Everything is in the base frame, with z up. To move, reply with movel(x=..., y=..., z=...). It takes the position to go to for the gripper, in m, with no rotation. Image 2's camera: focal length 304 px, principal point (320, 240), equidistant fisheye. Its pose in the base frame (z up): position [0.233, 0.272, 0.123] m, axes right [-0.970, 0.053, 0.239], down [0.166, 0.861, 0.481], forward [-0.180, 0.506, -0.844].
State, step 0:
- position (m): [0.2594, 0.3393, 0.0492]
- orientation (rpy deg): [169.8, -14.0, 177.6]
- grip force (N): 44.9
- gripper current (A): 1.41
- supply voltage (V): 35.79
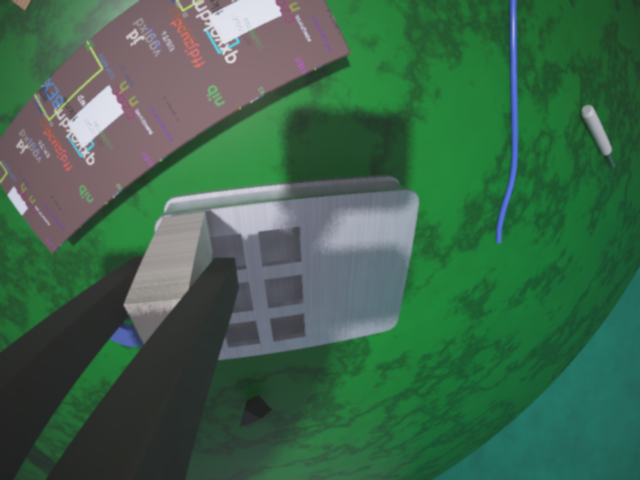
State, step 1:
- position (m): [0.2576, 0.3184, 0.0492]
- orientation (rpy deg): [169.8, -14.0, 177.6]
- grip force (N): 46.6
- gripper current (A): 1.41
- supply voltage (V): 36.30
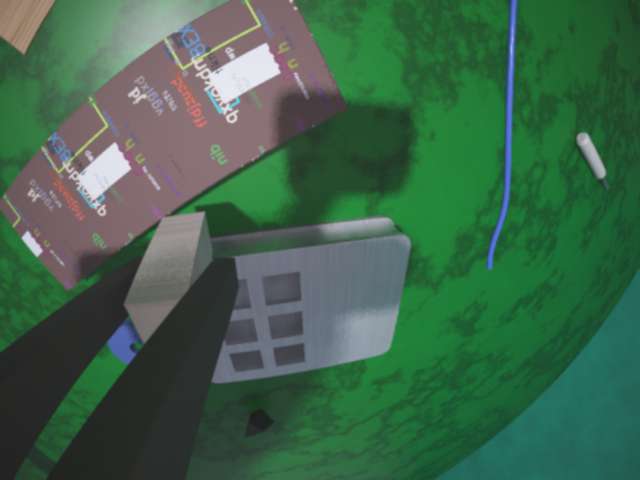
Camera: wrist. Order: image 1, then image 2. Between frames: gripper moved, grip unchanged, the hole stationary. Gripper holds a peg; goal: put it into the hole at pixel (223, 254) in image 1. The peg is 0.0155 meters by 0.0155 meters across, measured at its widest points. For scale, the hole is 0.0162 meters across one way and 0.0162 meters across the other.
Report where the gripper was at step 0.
[0.2594, 0.3393, 0.0492]

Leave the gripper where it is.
movel(x=0.2576, y=0.3184, z=0.0492)
